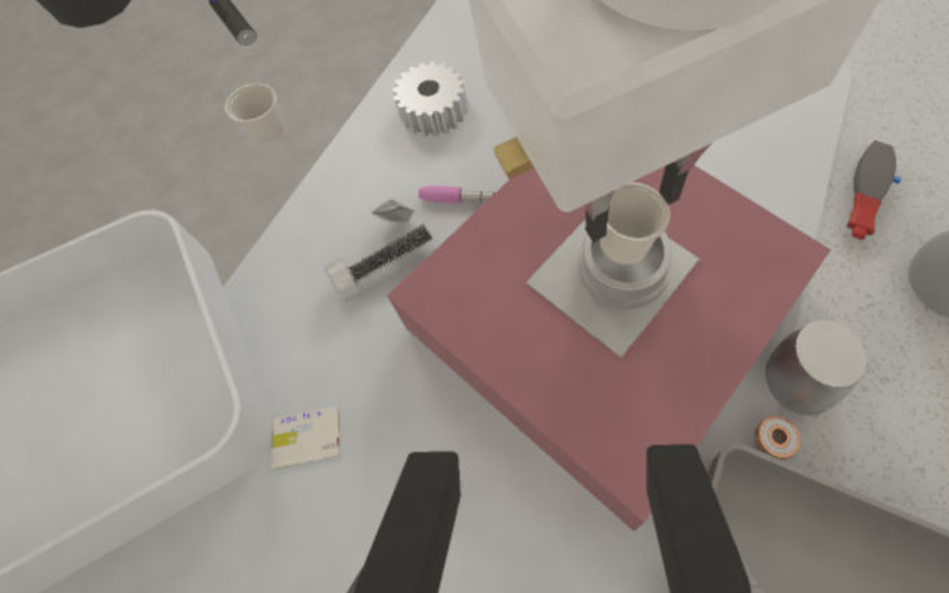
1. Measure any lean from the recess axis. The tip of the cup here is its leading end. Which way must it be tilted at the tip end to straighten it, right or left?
right

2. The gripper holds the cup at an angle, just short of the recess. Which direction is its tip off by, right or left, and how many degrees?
Left, 3.9 degrees

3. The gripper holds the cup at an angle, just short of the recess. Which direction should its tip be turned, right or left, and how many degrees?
Right, 3.9 degrees

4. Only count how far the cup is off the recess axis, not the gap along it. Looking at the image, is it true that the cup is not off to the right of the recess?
Yes

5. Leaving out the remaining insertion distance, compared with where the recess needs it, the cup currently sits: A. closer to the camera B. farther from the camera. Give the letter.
B

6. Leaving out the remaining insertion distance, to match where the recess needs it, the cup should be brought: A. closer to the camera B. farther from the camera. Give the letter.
A

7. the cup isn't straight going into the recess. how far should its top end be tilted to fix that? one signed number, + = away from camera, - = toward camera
-5.4°

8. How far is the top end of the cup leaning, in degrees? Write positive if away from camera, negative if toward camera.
+5.4°
